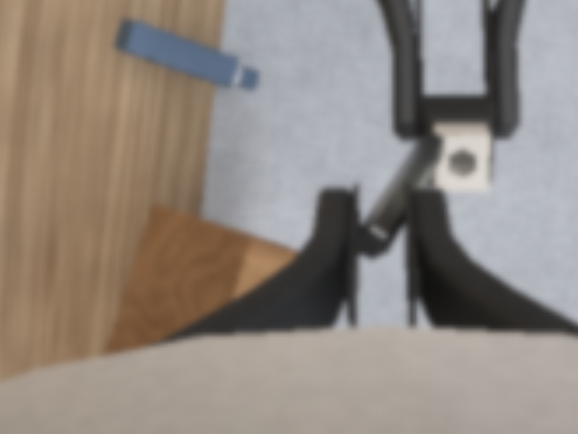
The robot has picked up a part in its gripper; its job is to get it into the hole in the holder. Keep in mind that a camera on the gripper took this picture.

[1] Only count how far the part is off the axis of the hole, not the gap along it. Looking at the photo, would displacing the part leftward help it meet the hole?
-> No
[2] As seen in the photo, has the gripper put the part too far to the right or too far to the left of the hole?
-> It has put it too far to the left.
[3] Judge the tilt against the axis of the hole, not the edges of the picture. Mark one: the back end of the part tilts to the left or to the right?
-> left
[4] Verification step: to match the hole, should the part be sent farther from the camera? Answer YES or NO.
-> YES
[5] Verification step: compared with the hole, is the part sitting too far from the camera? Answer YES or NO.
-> NO
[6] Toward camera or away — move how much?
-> 5 mm away from the camera.
